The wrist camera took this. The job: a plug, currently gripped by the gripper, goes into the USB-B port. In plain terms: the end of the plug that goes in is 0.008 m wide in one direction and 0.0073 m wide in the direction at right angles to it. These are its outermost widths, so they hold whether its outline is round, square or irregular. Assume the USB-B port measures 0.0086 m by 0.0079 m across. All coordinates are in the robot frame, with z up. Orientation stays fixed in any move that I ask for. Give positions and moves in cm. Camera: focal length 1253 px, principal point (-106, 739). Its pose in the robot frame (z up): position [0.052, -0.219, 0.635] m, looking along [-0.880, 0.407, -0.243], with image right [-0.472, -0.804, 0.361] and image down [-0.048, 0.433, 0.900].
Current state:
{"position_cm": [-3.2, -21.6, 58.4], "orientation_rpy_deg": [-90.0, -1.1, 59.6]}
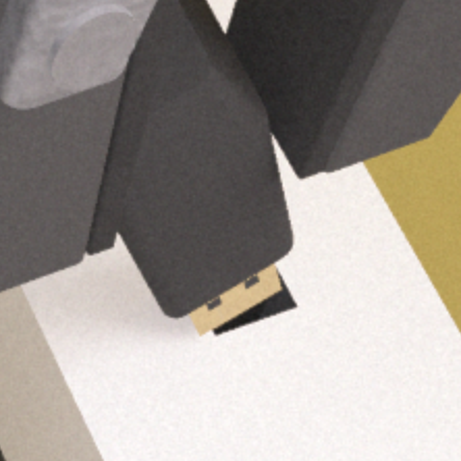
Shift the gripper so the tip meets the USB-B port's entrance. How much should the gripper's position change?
[-0.3, -0.1, 0.0]
